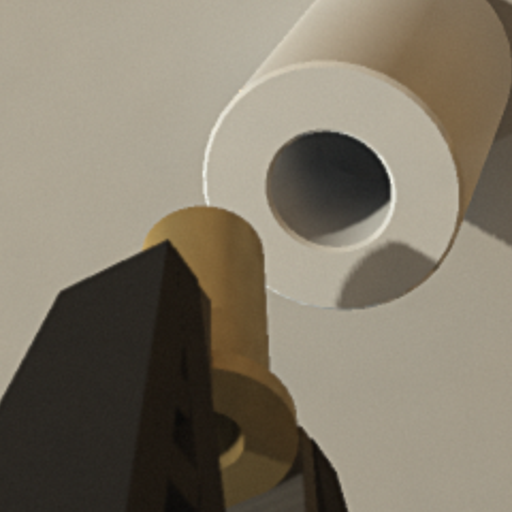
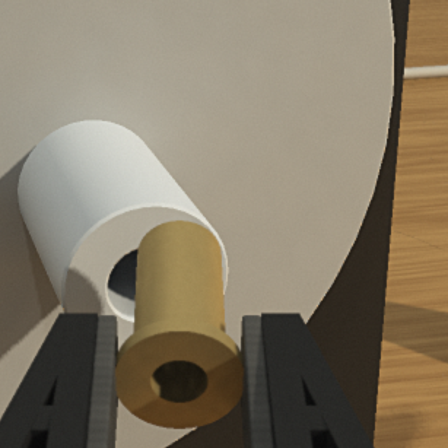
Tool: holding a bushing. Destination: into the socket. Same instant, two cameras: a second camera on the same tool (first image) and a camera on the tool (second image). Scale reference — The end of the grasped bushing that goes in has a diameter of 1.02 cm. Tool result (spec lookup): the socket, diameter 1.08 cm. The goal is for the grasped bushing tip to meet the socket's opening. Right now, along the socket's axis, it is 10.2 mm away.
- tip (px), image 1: (202, 257)
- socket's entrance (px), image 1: (329, 192)
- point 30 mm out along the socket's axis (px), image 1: (237, 350)
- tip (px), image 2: (179, 255)
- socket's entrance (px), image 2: (147, 284)
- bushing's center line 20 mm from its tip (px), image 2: (179, 363)
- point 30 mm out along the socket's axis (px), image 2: (219, 404)
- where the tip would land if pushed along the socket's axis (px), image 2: (156, 223)
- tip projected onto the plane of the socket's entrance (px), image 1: (235, 210)

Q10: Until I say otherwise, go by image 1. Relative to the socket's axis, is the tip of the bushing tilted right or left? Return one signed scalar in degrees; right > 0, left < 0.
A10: -16

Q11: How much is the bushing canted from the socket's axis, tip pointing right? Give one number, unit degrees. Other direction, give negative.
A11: -16

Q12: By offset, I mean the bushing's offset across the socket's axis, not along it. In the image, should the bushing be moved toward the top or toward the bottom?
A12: Top

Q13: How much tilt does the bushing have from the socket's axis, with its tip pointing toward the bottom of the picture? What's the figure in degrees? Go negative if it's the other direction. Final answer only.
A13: -10

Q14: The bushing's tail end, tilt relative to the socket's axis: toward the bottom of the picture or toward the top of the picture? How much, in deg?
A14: down, 10°
